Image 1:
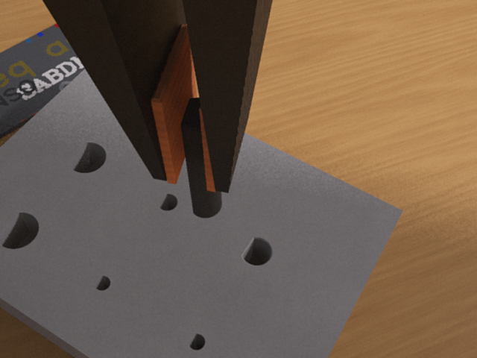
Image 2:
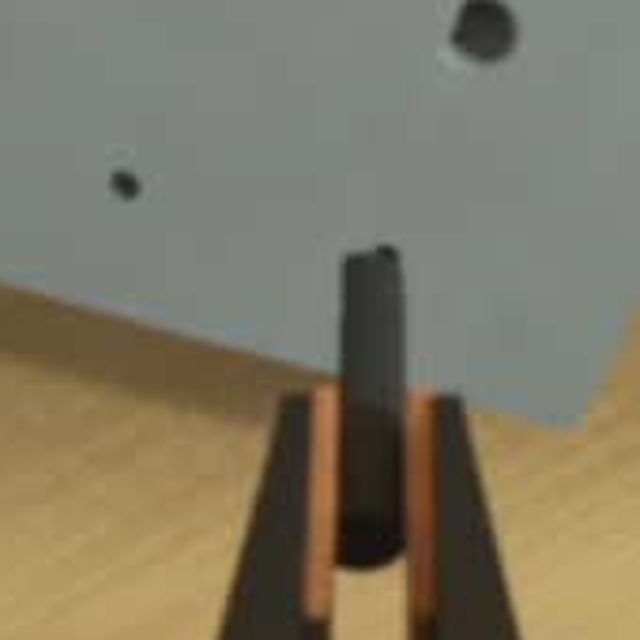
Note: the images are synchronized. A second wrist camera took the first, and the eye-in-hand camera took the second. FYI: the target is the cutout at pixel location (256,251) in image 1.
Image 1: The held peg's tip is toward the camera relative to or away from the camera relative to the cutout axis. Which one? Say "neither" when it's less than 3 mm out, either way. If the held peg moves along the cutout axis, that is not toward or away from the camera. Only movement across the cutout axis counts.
Toward

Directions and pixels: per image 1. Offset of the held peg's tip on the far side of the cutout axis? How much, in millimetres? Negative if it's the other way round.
-5.7

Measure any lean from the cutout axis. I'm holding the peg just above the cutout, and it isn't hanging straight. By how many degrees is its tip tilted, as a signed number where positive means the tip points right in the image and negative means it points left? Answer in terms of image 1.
2°

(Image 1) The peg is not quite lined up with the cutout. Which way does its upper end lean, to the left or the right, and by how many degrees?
To the left, 2°

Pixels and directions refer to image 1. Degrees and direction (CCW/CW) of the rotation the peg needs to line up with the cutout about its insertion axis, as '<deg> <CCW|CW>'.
19 CW

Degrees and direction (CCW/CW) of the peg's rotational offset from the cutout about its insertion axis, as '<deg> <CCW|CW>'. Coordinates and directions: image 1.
19 CCW

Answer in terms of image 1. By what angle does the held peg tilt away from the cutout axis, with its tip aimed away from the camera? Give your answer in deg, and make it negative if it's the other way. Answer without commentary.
3

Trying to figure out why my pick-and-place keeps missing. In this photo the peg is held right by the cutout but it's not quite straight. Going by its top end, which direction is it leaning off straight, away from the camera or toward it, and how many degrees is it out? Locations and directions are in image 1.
Toward the camera, 3°

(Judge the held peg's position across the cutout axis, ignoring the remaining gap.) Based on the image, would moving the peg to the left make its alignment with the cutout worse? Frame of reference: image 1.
Yes
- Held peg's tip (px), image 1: [205, 204]
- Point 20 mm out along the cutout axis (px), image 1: [261, 213]
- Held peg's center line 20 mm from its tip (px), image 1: [200, 153]
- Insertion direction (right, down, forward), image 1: [-0.04, 0.56, 0.83]
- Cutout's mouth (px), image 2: [476, 33]
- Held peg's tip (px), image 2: [365, 280]
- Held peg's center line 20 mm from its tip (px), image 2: [362, 434]
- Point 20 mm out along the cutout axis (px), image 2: [492, 135]
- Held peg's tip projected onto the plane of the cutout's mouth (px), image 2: [359, 101]
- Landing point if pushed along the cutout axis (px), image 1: [206, 267]

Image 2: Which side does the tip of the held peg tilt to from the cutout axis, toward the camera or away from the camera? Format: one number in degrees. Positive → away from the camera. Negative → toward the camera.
-3
